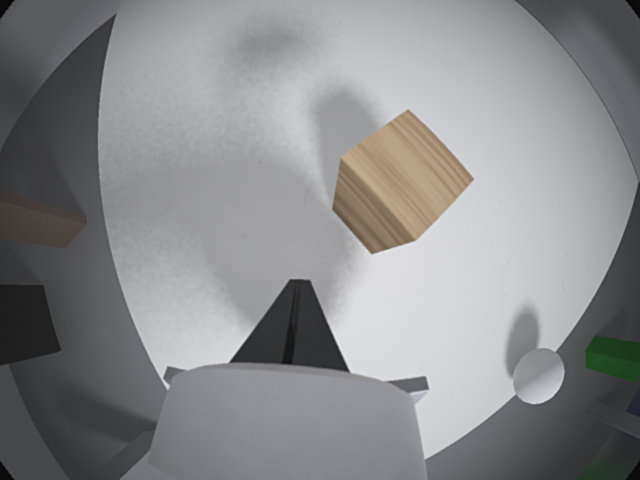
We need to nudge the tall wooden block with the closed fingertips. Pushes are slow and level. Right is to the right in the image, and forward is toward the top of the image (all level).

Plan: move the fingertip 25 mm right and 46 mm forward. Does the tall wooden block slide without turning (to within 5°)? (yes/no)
no

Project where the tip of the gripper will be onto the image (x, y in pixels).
[352, 193]

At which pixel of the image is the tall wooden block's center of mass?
[387, 196]

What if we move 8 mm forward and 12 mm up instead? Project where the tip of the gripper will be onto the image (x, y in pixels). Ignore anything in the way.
[298, 271]

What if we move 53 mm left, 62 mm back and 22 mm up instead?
[190, 409]

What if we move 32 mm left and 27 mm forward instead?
[238, 231]

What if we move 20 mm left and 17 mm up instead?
[250, 289]
